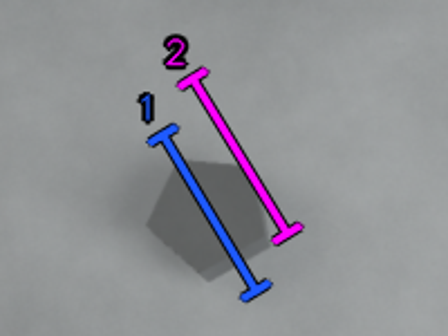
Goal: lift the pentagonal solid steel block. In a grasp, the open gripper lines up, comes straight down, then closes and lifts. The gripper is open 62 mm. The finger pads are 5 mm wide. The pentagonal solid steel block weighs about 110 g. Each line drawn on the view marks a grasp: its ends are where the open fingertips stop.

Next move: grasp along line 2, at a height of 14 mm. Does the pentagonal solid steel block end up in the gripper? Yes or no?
No
